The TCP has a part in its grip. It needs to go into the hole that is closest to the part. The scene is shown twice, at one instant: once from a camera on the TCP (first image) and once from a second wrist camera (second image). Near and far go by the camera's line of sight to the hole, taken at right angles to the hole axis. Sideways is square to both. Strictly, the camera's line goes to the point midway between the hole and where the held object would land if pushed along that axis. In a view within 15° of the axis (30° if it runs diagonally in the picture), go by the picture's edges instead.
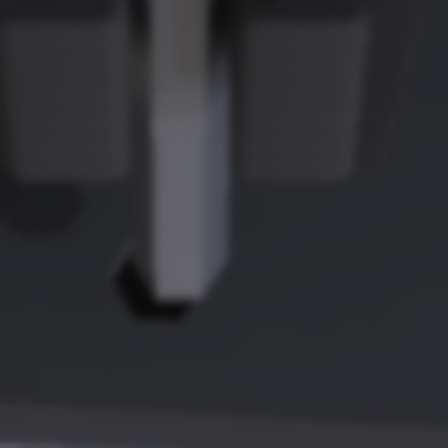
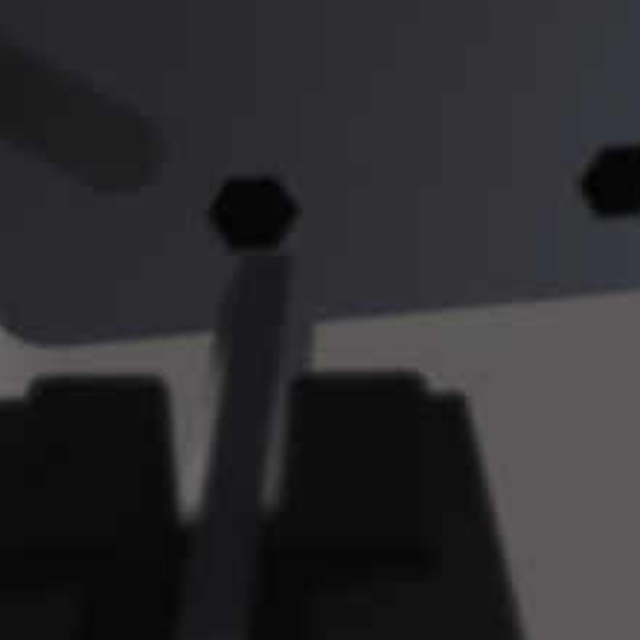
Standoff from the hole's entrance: 8 mm
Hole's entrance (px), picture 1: (156, 279)
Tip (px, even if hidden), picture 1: (179, 264)
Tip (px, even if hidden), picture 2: (270, 290)
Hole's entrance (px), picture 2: (251, 214)
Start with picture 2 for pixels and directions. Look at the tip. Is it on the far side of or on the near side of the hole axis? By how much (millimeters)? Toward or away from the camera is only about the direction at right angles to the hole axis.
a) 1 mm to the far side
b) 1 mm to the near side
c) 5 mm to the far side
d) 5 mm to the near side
a
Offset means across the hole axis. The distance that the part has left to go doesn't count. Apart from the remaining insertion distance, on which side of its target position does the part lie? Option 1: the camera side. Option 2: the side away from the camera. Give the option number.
2
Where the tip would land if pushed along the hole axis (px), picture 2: (257, 228)
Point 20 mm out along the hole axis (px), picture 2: (286, 377)
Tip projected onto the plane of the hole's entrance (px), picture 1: (161, 296)
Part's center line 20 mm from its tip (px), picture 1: (179, 122)
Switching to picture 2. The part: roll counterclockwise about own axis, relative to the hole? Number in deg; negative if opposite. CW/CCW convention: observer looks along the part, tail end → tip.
0
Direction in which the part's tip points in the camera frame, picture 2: [-0.04, -0.48, 0.88]
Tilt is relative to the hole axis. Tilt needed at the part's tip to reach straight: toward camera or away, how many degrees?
Toward, 12°
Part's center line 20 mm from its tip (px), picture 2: (251, 426)
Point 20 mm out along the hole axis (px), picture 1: (202, 195)
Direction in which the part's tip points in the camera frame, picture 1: [0.00, 0.44, 0.90]
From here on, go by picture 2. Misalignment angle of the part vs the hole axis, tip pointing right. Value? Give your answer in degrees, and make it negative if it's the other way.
8
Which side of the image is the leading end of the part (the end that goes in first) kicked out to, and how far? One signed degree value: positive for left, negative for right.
-8°
